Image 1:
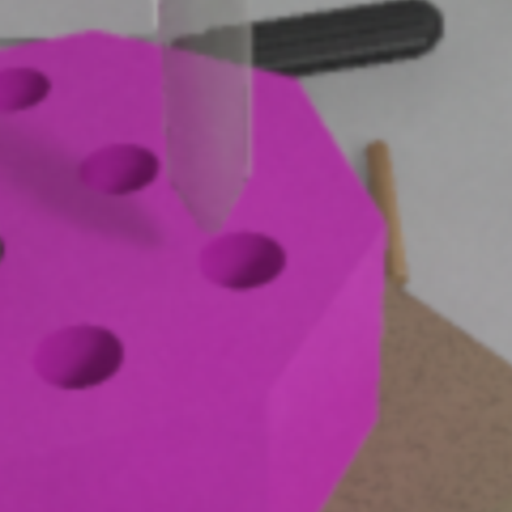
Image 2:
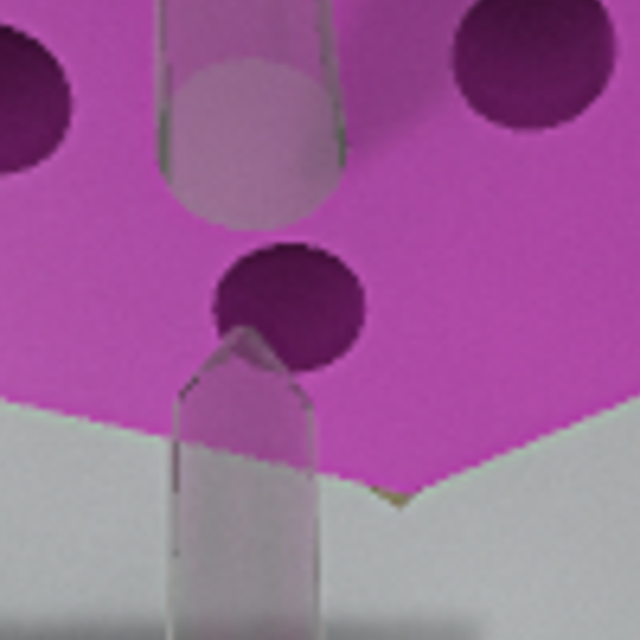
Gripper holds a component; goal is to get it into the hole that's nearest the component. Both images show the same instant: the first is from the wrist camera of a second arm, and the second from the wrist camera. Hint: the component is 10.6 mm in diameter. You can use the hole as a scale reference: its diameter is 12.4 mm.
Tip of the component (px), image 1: [209, 227]
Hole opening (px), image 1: [241, 259]
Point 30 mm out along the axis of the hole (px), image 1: [233, 80]
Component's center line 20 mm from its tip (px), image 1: [206, 107]
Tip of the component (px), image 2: [243, 340]
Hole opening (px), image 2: [289, 309]
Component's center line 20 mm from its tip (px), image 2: [244, 516]
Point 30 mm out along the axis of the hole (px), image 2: [308, 554]
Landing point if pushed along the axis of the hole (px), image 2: [239, 273]
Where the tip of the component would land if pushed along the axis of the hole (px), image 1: [212, 276]
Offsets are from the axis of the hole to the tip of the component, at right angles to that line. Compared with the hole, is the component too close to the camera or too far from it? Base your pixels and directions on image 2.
Too close
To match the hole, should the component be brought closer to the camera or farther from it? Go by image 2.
Farther
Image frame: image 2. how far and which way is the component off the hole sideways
3.8 mm left
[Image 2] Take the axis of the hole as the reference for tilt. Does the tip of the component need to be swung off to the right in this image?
No.
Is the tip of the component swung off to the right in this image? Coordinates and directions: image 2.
Yes.
